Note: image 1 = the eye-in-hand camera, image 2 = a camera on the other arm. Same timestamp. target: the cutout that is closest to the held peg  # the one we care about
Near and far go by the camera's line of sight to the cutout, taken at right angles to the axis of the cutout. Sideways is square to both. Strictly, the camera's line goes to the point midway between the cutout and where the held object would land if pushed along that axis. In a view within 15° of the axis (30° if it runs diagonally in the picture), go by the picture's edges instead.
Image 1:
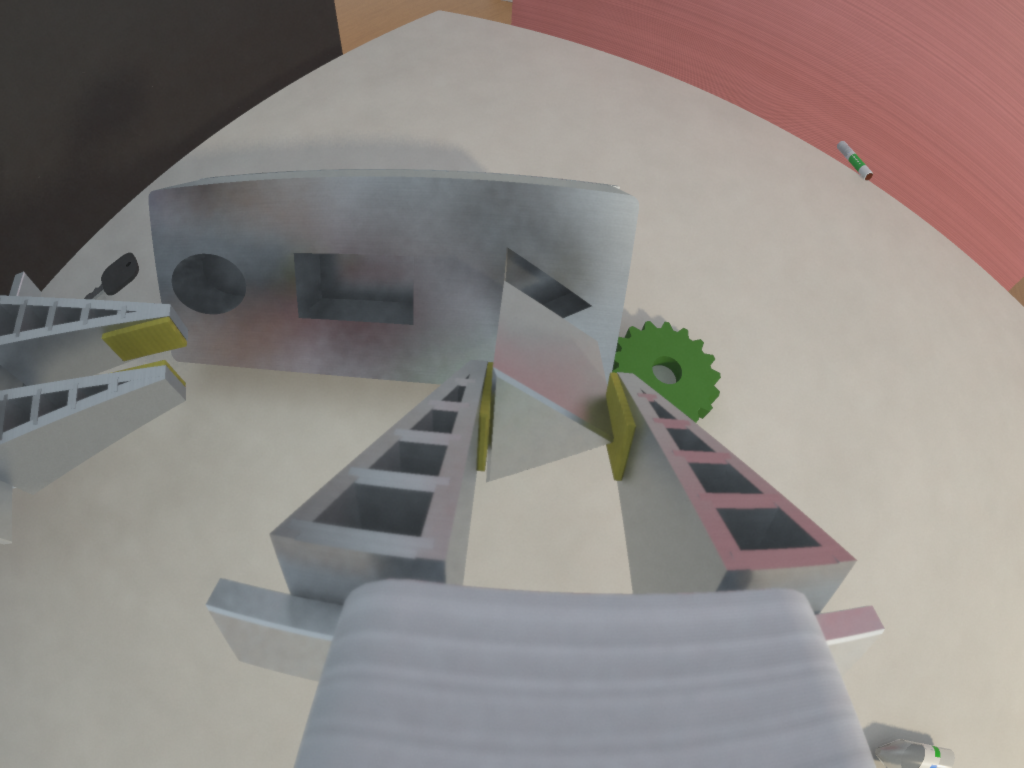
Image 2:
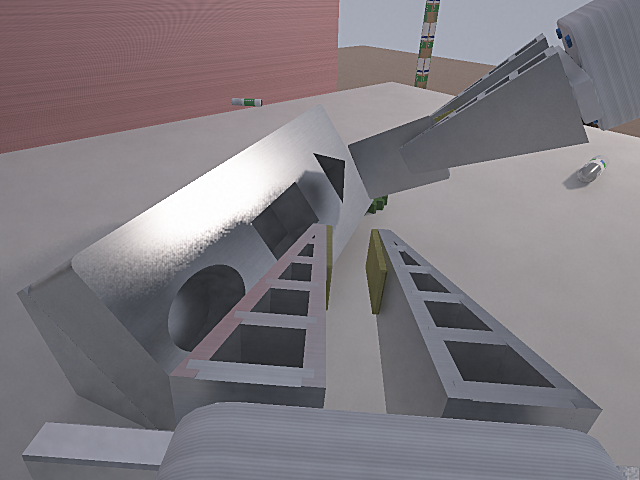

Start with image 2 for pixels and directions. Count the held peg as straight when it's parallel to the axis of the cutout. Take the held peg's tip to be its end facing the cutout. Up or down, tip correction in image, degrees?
Down 7.0°
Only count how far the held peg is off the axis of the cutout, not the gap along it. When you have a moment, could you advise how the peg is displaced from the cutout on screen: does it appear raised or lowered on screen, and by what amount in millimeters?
Lowered, 4.8 mm
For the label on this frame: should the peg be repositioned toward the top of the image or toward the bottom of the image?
Top
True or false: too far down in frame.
True
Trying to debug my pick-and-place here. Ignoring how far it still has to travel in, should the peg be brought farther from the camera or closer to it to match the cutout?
Closer
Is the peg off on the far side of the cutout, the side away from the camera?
Yes
